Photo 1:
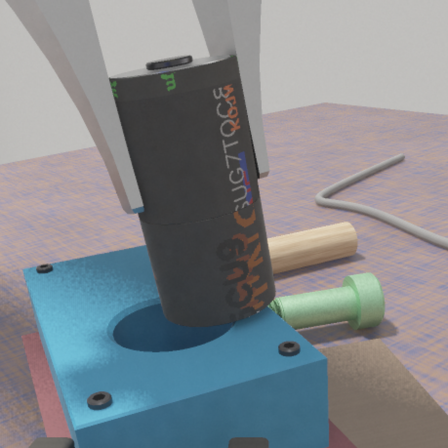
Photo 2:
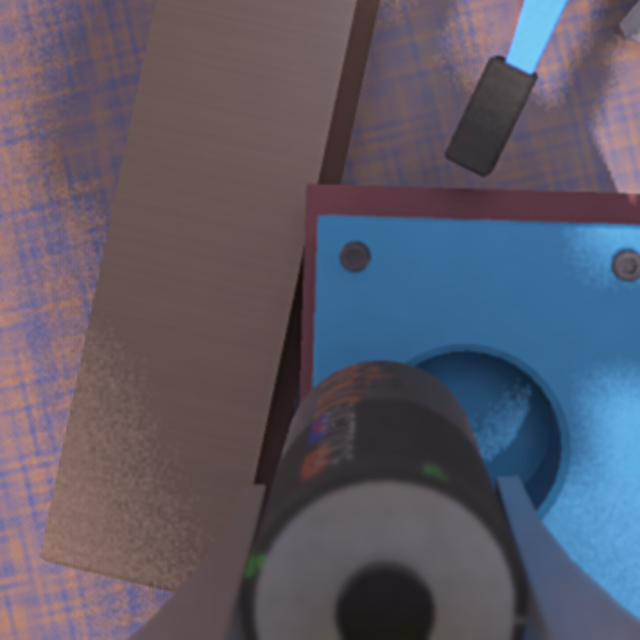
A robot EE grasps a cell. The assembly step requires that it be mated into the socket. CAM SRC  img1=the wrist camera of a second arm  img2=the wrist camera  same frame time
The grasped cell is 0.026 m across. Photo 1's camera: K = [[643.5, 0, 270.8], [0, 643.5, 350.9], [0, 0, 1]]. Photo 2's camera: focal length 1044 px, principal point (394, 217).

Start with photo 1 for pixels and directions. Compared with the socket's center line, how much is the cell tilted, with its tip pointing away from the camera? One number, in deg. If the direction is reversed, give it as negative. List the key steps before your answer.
If it were straight, the cell would be seen about 66° from end-on
It's seen about 67° from end-on
Its tail end leans 67 - 66 = 1° away from the camera, so its tip points toward the camera
Final answer: -1
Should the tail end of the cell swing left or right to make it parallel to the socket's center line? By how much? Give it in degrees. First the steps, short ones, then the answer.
Tip at (220, 302)
50 mm back along its center line: (170, 66)
If it were straight, that would be at (194, 63)
The difference has a component of 24.5 px left
At about 5.24 px/mm, that's 24.5 / 5.24 = 4.7 mm
Its tail end leans asin(4.7 / 50) = 5° that way, so its tip points right
Final answer: right, 5 degrees
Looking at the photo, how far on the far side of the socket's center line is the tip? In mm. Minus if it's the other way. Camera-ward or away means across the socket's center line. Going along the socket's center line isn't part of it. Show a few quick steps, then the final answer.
Photo 1: tip at (220, 302), socket at (172, 320)
Photo 2: tip at (380, 452), socket at (465, 447)
Let g be the gap along the axis, d the offset away from photo 1's camera, and s the offset to the right in photo 1
s ≈ 11.1 mm
In photo 1 it looks 2.7 mm out along the axis: 0.91 g + 0.42 d - 0.02 s = 2.7
In photo 2 it looks 0.4 mm out along the axis: 0.22 g + 0.92 d - 0.33 s = 0.4
Solving: g = 1.3 mm, d = 4.1 mm
Final answer: 4.1
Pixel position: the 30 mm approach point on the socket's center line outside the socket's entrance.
(152, 185)
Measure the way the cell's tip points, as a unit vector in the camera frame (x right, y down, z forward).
[0.16, 0.87, 0.47]
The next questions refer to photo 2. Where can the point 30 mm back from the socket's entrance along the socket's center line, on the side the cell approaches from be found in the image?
(468, 509)
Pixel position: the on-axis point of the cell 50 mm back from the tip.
(385, 609)
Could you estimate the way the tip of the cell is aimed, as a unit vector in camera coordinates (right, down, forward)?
[-0.02, -0.06, 1.00]
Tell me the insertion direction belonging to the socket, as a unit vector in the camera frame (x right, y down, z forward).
[0.06, -0.01, 1.00]
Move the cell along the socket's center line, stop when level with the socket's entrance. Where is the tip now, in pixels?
(381, 450)
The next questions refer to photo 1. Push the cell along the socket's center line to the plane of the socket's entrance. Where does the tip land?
(220, 307)
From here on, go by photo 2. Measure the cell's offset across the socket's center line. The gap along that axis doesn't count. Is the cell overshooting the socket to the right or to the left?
left
